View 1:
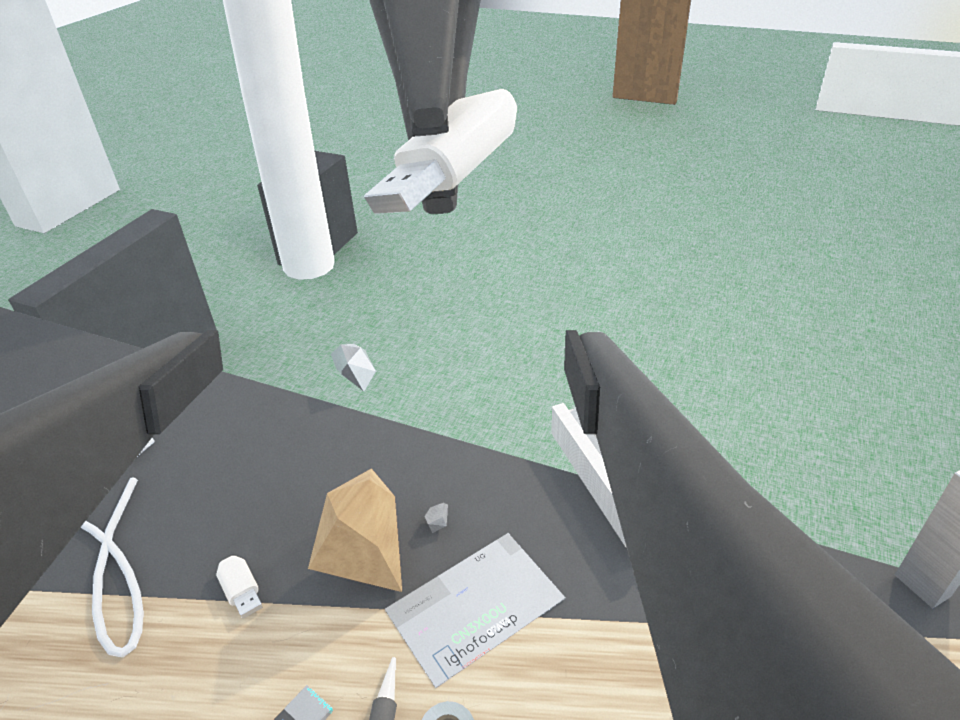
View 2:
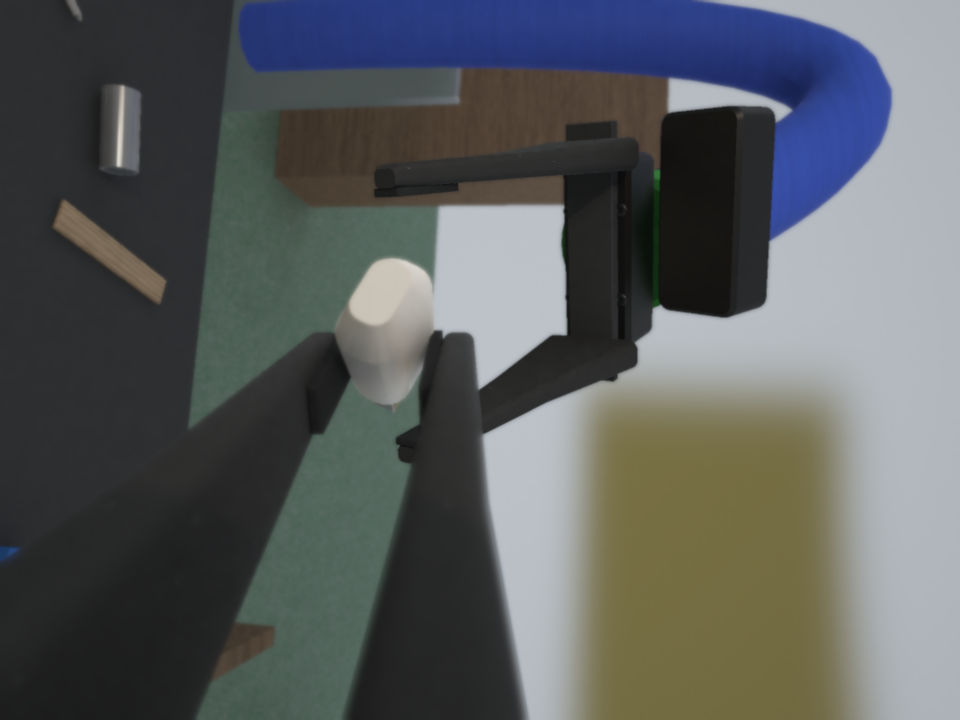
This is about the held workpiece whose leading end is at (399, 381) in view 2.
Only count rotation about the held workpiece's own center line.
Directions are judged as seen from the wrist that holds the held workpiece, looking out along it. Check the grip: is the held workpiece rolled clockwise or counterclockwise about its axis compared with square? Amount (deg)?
26 degrees clockwise

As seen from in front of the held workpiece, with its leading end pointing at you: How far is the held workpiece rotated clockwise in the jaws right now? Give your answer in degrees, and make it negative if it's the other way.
-26
